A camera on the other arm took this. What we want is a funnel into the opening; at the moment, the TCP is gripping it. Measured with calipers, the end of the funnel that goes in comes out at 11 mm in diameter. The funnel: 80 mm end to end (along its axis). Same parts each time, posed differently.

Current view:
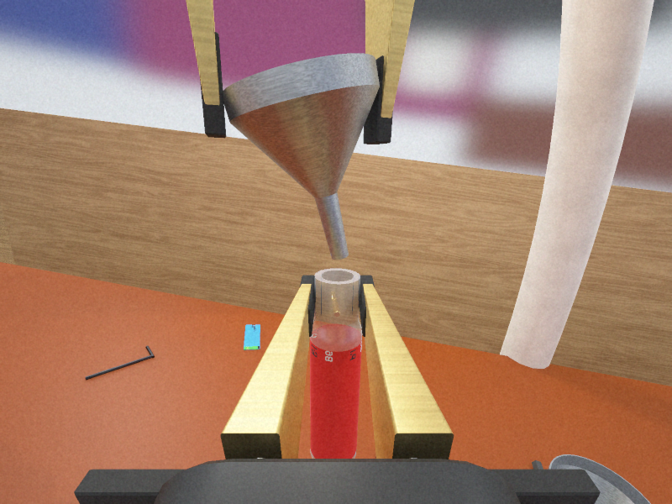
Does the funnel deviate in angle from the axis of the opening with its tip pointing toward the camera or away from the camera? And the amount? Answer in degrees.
away, 5°
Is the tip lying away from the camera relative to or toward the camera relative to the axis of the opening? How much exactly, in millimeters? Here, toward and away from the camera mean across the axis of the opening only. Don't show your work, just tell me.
toward, 6 mm
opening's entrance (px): (337, 275)
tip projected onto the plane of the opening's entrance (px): (339, 279)

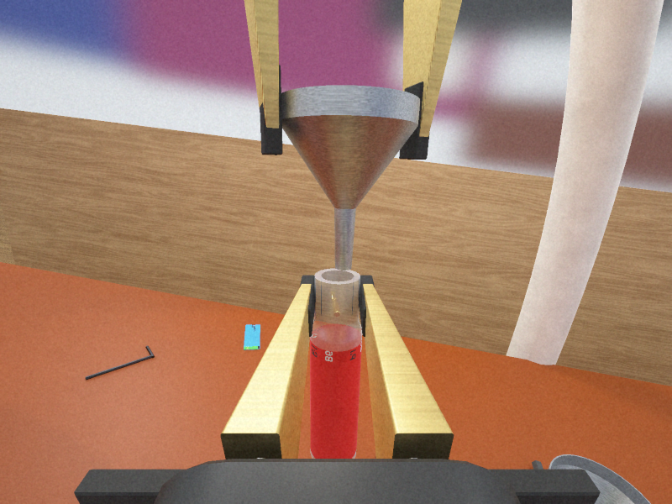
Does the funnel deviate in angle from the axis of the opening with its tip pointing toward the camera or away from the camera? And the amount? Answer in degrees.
0°
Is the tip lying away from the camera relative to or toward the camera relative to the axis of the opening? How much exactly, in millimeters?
away, 1 mm
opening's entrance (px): (337, 275)
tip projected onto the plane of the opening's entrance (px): (343, 275)

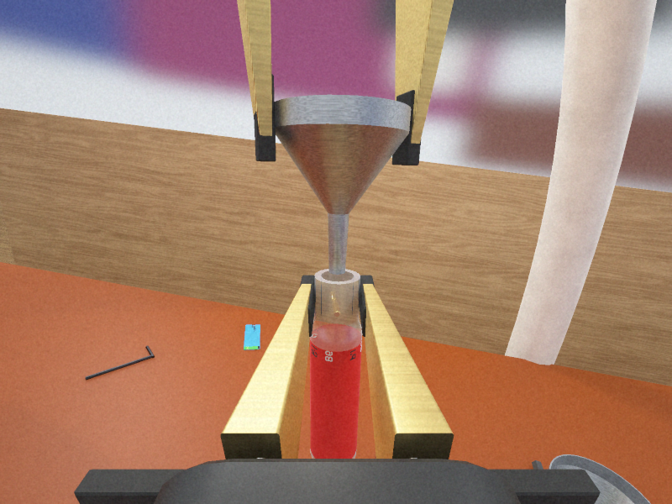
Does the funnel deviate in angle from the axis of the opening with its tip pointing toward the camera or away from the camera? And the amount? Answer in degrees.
0°
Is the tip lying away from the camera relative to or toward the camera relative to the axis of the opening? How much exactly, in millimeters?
away, 2 mm
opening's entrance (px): (337, 275)
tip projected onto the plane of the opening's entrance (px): (337, 274)

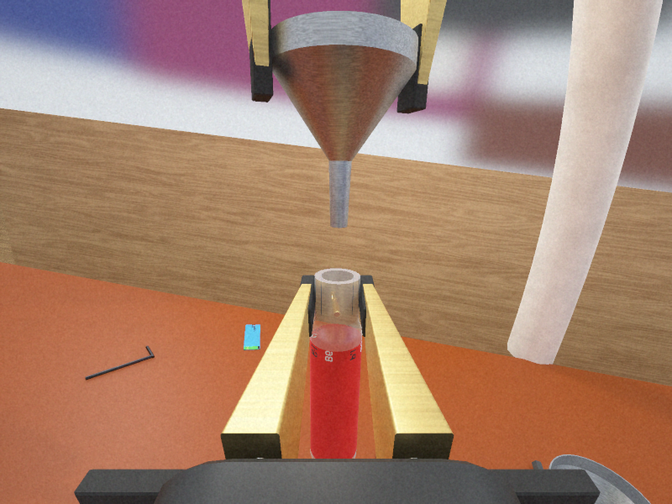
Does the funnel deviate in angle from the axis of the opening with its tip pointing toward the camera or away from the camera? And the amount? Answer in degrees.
0°
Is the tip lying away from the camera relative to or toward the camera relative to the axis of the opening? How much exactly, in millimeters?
0 mm
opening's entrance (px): (337, 275)
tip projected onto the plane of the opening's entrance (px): (337, 275)

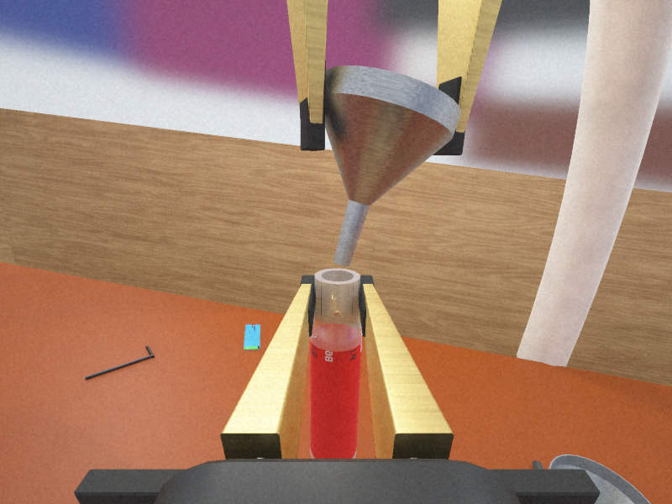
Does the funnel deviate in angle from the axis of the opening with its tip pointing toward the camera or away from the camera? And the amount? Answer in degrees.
toward, 4°
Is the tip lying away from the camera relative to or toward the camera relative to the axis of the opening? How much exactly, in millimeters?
toward, 5 mm
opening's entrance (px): (337, 275)
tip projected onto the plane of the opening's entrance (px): (340, 279)

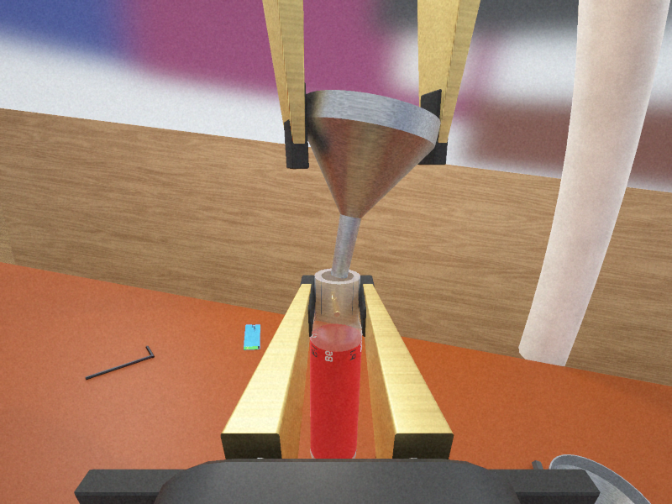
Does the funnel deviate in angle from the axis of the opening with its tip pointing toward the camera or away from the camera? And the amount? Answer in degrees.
toward, 4°
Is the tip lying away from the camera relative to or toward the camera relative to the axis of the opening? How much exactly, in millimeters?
toward, 2 mm
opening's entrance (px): (337, 275)
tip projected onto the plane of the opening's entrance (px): (339, 277)

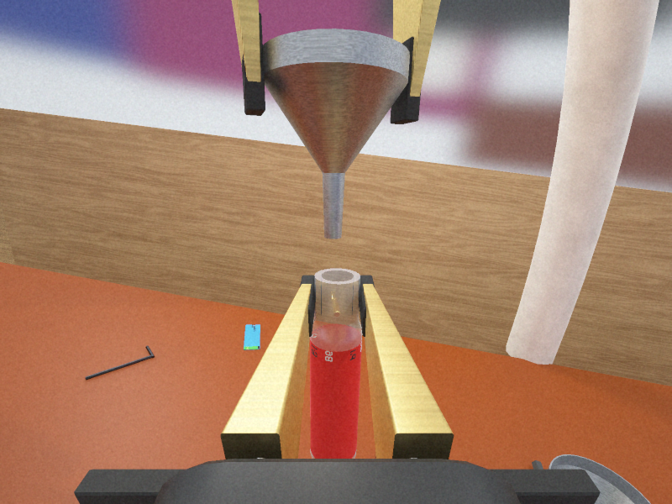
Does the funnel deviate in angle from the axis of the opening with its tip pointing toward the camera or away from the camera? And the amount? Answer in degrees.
0°
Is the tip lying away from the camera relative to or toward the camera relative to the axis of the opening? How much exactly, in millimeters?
toward, 1 mm
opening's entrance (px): (337, 275)
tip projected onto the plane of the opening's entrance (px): (332, 276)

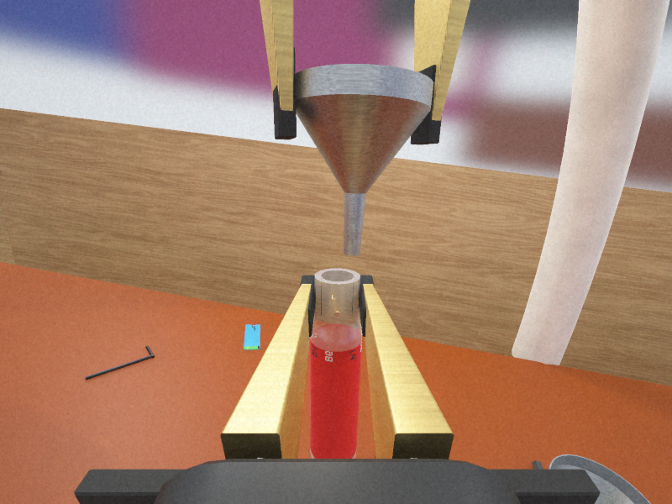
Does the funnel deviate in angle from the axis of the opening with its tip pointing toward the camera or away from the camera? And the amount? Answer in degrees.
0°
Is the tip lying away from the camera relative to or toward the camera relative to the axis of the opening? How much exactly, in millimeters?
away, 3 mm
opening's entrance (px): (337, 275)
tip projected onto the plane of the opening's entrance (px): (350, 274)
